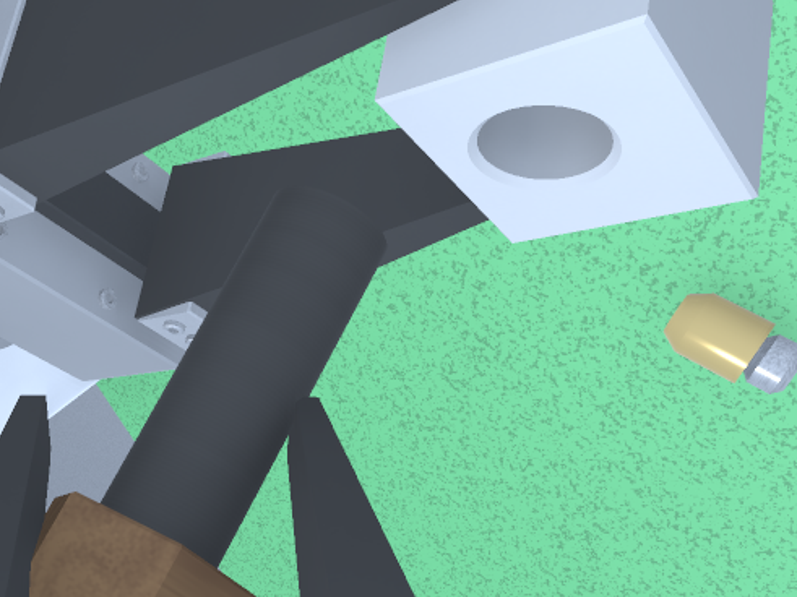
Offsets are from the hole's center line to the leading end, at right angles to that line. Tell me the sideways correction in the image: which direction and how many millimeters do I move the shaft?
Right, 28.4 mm
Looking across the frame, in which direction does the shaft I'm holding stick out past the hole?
To the left.
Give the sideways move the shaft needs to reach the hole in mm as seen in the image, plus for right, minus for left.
+28.4 mm
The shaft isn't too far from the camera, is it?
No, it isn't.
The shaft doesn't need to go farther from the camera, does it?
Yes, it does.
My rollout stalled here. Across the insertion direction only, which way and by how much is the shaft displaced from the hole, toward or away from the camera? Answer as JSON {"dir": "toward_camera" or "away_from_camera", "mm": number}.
{"dir": "toward_camera", "mm": 4.5}
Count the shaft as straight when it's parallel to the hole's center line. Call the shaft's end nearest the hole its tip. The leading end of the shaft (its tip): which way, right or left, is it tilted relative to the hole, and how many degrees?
Right, 16°
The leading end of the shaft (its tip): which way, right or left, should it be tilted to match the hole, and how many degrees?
Left, 16°
